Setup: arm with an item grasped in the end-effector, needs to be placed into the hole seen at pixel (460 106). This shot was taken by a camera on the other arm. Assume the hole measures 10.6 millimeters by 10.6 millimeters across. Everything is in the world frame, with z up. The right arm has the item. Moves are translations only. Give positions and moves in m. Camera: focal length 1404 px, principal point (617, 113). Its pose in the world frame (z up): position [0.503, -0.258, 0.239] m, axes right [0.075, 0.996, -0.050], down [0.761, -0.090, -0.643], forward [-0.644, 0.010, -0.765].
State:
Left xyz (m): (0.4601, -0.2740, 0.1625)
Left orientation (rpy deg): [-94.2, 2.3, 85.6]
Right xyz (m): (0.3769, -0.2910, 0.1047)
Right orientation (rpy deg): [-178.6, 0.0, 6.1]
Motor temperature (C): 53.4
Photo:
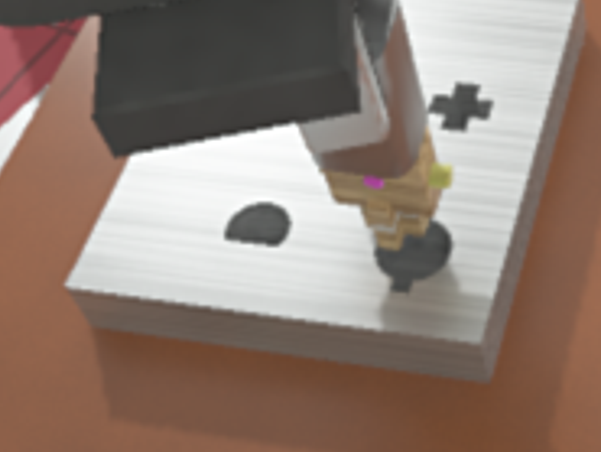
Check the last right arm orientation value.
[-178.6, 0.0, 6.1]

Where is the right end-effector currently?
(0.3769, -0.2910, 0.1047)

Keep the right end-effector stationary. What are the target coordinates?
(0.3769, -0.2910, 0.1047)
